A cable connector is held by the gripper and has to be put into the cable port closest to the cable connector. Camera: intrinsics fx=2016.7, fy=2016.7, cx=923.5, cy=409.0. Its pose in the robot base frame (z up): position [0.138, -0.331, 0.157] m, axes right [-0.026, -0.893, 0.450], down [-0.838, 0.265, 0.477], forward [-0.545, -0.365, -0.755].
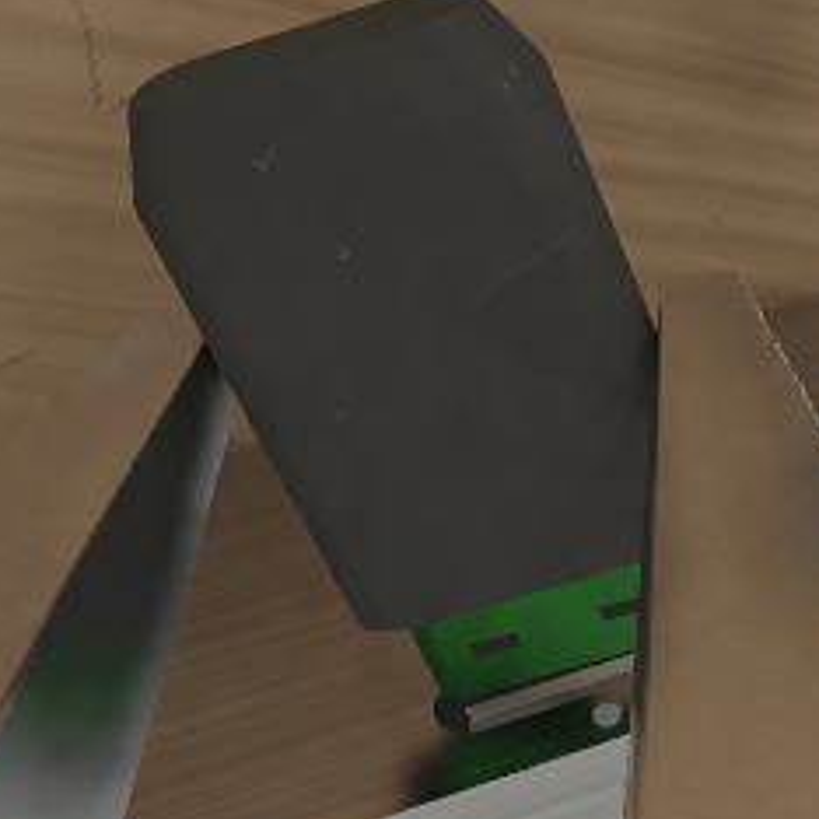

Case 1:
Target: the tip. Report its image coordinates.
(582, 644)

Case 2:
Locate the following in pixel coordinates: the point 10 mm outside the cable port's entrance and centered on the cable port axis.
(564, 560)

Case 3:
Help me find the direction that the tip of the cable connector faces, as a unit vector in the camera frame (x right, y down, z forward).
[0.27, 0.82, 0.50]

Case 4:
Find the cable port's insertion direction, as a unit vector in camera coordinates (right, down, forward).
[0.03, 0.84, 0.55]

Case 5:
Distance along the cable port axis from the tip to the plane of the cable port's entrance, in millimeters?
3.7 mm

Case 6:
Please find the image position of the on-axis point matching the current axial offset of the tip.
(575, 630)

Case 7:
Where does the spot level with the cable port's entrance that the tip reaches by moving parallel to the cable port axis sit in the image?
(588, 683)

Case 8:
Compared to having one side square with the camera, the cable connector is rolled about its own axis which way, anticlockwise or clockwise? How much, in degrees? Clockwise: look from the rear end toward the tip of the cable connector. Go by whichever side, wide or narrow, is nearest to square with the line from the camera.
Clockwise, 17.8°

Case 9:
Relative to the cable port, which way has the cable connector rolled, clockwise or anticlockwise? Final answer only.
Clockwise

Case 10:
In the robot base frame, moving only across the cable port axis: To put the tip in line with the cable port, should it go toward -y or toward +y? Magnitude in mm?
0.0 mm

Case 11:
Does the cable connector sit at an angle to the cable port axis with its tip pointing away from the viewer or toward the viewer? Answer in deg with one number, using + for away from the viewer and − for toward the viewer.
-4.9

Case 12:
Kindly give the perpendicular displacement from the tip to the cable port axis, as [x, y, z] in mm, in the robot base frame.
[0.0, 0.0, -1.7]

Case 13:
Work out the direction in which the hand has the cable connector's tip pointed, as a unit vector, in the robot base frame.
[-0.97, -0.21, 0.14]

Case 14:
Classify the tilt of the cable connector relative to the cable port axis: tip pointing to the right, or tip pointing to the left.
Right

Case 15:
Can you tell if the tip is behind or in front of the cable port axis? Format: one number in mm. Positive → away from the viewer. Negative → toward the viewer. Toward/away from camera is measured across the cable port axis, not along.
-1.7

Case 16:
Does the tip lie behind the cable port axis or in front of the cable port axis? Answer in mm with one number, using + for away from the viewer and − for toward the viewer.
-1.7
